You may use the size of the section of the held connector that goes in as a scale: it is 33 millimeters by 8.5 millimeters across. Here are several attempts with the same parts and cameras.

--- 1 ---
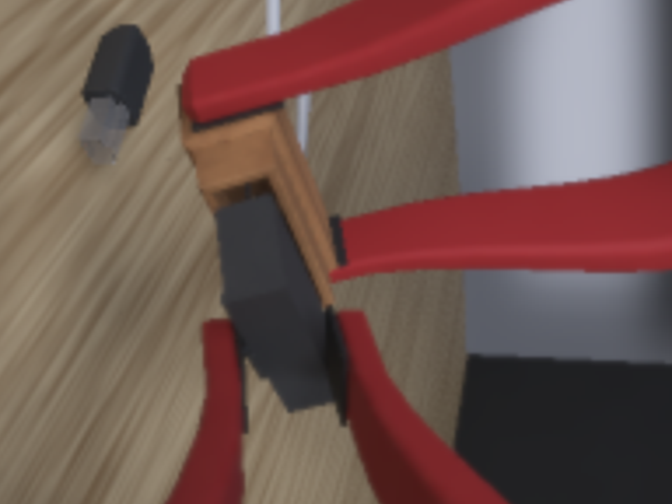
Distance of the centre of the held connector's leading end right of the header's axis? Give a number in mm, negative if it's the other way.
0.0

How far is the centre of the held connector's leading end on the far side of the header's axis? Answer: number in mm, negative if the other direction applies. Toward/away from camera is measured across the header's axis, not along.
0.0

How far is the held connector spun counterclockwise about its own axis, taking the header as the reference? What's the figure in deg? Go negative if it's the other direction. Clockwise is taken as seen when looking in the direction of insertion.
0

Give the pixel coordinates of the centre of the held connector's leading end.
(274, 263)

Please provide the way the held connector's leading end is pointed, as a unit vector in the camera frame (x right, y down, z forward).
[-0.06, -0.85, 0.52]

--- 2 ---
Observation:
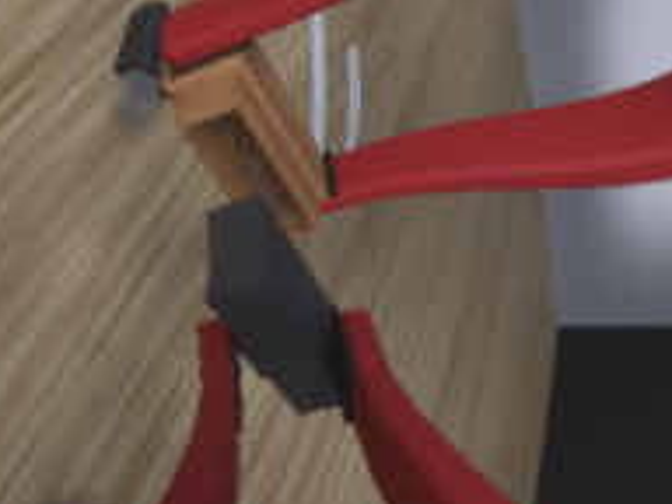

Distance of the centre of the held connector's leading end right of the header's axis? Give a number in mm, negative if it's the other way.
2.1

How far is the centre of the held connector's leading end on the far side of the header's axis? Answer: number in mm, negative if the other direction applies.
-1.8

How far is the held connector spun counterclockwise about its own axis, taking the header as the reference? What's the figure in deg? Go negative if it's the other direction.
0

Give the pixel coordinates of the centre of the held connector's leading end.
(277, 264)

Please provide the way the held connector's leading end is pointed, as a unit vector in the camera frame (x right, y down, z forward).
[0.01, -0.83, 0.55]

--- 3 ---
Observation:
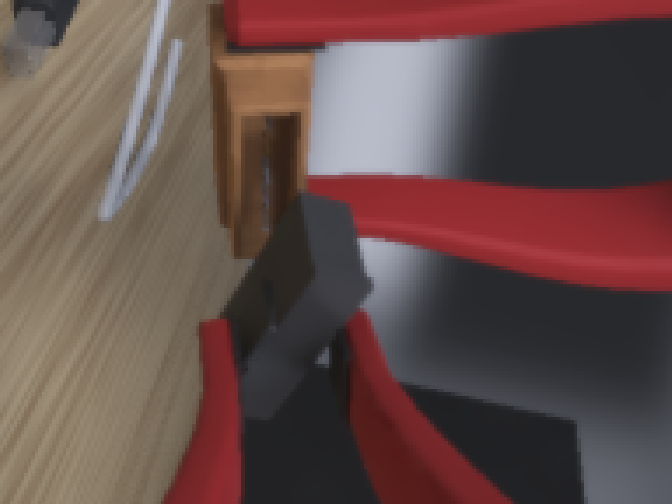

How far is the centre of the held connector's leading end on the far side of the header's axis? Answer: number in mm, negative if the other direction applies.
8.3

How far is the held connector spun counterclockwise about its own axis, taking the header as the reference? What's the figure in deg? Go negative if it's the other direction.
-24

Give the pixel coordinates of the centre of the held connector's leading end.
(277, 266)

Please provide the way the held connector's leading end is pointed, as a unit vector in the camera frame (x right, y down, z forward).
[-0.05, -0.81, 0.59]

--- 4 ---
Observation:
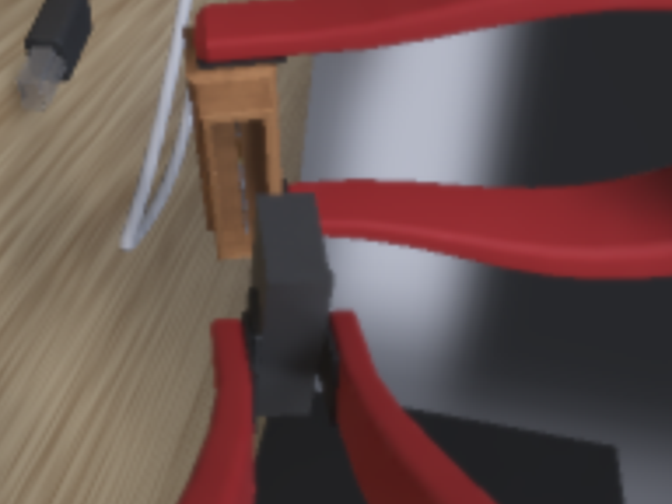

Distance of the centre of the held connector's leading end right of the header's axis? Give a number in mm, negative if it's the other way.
3.9

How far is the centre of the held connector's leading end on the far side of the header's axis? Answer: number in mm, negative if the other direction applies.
-3.0

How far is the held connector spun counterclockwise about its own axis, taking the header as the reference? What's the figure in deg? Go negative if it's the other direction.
-6

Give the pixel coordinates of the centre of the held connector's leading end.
(277, 264)

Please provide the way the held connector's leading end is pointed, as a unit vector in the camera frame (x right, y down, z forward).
[-0.05, -0.83, 0.56]

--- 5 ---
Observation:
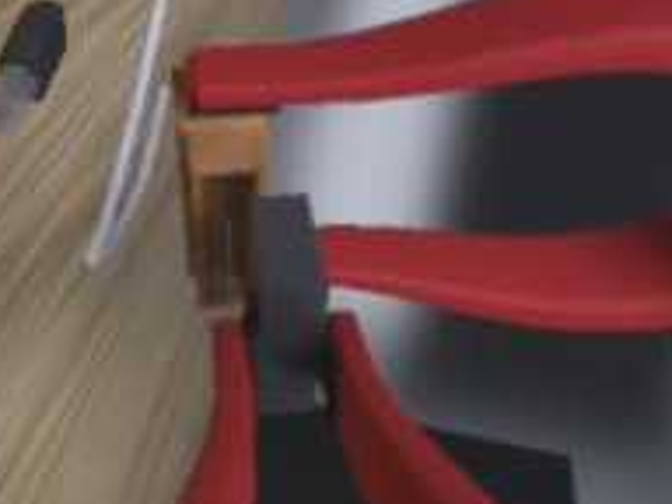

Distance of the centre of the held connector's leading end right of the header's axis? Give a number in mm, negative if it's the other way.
6.8

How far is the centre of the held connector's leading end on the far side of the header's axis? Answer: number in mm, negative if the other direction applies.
-4.5

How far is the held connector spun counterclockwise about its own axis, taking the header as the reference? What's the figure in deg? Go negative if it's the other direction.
0

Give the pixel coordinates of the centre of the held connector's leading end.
(274, 263)

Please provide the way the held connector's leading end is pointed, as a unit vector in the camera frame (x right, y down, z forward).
[-0.08, -0.85, 0.52]
